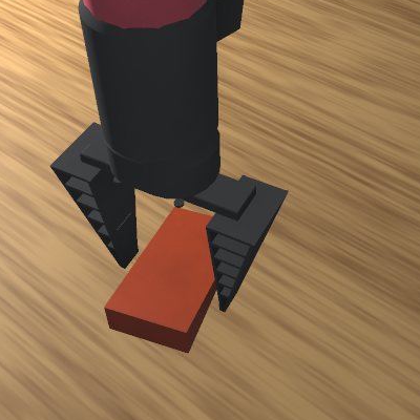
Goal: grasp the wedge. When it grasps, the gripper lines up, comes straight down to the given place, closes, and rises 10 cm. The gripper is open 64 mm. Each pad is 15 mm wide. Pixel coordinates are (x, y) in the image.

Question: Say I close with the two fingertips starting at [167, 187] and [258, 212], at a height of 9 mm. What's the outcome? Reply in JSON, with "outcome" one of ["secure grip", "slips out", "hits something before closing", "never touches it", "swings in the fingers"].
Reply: {"outcome": "never touches it"}
